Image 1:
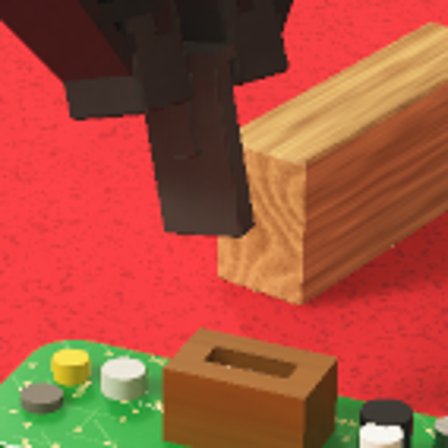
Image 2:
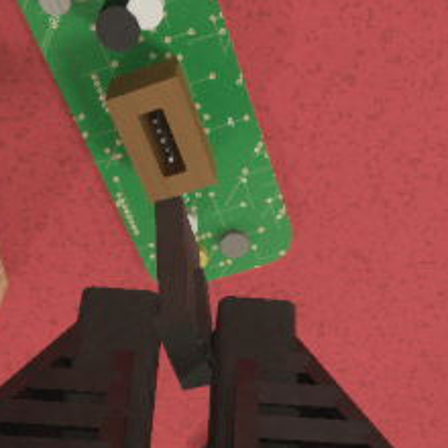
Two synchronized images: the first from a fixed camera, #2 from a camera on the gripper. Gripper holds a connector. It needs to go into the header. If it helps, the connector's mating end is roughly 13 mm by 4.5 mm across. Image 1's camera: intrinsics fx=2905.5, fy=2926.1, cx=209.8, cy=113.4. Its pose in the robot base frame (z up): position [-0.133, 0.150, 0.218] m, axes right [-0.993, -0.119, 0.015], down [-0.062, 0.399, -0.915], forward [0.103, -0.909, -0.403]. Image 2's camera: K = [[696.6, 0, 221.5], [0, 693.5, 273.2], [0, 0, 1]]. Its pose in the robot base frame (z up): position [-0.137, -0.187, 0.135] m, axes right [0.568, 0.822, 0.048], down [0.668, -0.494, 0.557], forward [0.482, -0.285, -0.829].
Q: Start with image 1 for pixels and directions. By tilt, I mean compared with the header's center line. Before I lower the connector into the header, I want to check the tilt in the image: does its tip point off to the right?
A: Yes

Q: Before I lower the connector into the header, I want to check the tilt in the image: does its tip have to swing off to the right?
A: No

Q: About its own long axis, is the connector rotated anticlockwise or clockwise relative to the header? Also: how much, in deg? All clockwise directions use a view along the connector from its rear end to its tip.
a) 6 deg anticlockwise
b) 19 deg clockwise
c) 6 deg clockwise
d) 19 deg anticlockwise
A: c

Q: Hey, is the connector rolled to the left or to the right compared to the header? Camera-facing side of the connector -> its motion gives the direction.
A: left

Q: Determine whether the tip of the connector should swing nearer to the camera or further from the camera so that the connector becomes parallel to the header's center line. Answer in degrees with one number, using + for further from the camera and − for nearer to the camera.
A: 5

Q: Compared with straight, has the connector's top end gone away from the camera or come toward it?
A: Away

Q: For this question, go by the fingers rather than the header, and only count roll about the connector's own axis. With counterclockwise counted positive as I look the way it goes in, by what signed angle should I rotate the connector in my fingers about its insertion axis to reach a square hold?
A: -17°

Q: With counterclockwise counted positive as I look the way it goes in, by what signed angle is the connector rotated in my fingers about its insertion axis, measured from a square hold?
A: 17°

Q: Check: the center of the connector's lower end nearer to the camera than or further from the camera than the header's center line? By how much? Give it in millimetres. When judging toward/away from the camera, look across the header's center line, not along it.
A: further, 2 mm

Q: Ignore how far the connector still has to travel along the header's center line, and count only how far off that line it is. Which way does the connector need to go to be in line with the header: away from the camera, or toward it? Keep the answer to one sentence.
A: It needs to go toward the camera.
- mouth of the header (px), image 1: (251, 362)
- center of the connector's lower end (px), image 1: (209, 230)
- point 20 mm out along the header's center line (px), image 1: (254, 238)
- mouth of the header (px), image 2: (162, 144)
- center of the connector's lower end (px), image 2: (177, 227)
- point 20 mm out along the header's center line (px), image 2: (160, 194)
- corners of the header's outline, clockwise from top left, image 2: (137, 115), (162, 107), (187, 170), (163, 178)
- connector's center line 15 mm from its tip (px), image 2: (182, 291)
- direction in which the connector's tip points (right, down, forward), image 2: [-0.09, -0.70, 0.71]
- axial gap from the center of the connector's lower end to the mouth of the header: 20 mm
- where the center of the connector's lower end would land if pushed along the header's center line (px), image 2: (178, 174)
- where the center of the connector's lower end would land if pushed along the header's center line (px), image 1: (207, 355)

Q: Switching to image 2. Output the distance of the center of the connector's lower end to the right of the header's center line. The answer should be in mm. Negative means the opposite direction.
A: 3

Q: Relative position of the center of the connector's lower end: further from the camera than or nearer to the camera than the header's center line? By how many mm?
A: further, 6 mm

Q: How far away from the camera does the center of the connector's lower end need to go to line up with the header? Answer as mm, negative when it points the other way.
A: -6
